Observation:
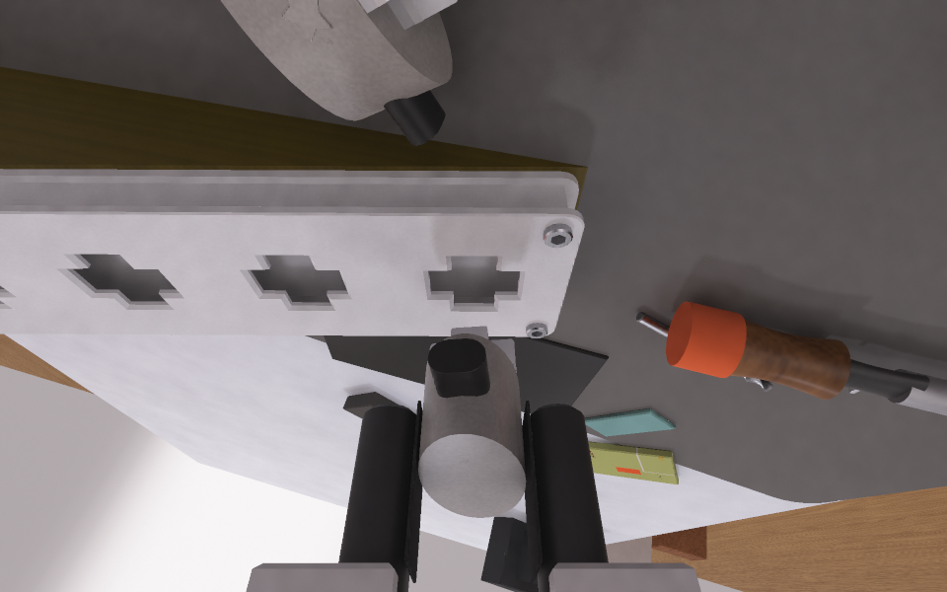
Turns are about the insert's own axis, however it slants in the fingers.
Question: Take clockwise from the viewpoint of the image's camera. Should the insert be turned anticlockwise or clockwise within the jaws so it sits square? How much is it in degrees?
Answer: 6° clockwise
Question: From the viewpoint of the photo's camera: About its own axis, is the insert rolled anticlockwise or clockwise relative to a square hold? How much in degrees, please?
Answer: 6° anticlockwise
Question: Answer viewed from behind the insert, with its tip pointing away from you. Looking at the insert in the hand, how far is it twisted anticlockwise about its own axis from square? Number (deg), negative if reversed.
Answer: +6
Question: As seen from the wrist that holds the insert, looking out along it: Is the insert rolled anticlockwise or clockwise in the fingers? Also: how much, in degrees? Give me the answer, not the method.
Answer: 6° anticlockwise
